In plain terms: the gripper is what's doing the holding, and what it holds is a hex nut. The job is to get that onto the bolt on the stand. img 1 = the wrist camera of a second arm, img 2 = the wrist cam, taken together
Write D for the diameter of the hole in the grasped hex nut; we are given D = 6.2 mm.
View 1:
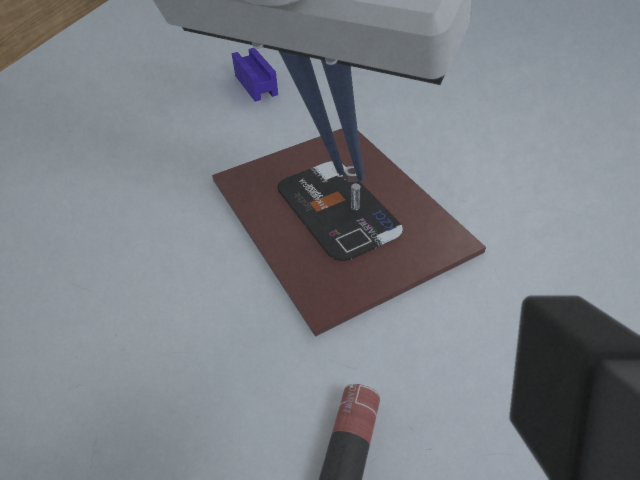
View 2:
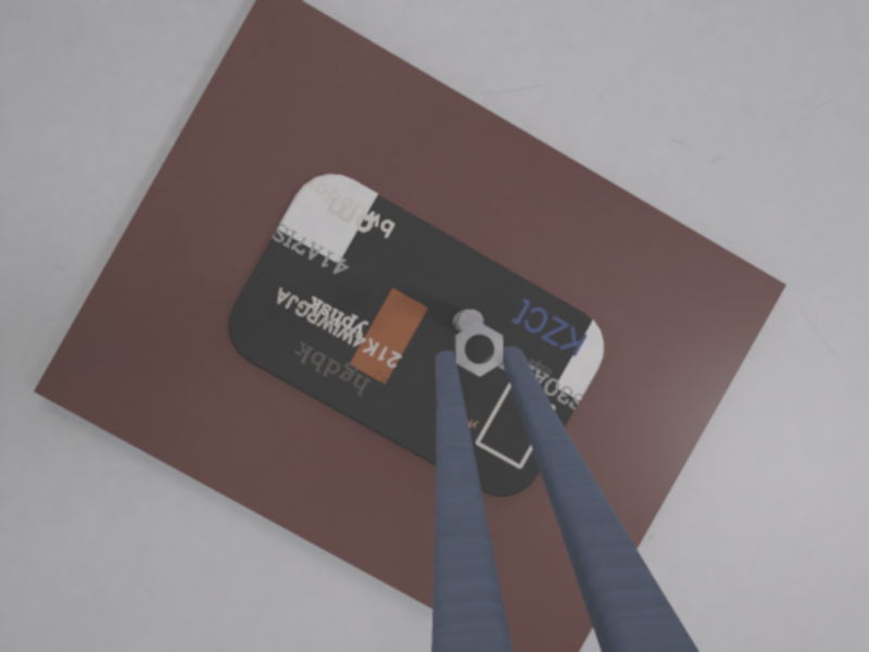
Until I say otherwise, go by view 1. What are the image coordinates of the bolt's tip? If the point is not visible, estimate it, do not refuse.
(355, 186)
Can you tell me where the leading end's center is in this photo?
(351, 177)
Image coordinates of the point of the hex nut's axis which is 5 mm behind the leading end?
(352, 171)
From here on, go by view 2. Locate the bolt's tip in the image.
(470, 321)
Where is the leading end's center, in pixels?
(476, 349)
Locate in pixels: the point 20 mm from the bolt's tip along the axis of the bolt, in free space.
(480, 322)
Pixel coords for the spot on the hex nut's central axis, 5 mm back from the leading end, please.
(479, 349)
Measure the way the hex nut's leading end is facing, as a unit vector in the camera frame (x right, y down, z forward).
[-0.07, 0.03, 1.00]
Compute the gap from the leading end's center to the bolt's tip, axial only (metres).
0.012 m
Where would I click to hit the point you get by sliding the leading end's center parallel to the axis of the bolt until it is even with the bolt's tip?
(471, 346)
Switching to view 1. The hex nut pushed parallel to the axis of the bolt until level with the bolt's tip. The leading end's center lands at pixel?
(351, 191)
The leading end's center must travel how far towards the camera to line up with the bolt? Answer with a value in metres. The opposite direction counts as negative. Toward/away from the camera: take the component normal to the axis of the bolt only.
-0.005
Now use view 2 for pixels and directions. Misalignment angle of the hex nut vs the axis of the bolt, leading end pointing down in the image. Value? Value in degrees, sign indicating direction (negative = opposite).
+3
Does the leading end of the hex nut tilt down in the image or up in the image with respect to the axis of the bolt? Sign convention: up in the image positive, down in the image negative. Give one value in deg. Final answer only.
-3
